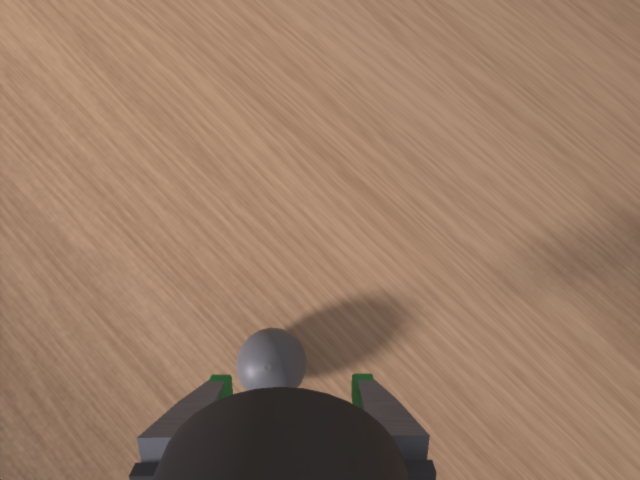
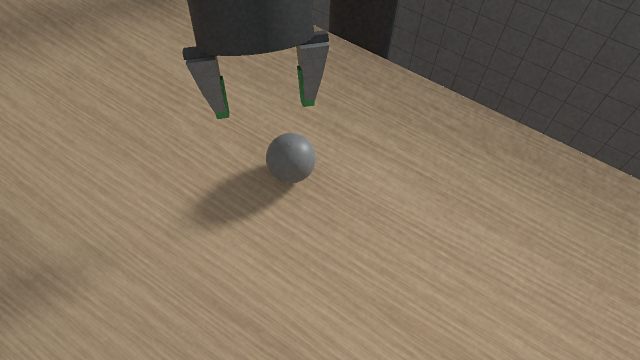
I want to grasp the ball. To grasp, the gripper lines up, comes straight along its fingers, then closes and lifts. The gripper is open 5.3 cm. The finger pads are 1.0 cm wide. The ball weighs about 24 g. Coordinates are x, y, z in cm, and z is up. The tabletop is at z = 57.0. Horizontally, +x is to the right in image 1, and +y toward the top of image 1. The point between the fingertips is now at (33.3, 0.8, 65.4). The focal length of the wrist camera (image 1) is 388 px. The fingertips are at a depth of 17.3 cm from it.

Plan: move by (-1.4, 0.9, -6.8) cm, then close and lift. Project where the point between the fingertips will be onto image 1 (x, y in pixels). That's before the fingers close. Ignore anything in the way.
(276, 353)

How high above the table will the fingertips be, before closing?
1.6 cm

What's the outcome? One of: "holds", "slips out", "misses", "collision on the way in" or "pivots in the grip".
holds

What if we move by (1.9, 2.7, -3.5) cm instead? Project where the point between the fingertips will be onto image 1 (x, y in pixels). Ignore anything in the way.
(331, 322)
